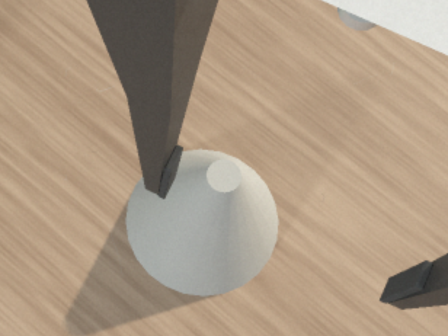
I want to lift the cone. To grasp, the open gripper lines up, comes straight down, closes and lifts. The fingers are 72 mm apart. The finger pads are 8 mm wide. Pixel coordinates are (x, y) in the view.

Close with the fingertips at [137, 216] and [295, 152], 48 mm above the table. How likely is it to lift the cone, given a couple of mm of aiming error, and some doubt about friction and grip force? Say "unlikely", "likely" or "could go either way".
could go either way
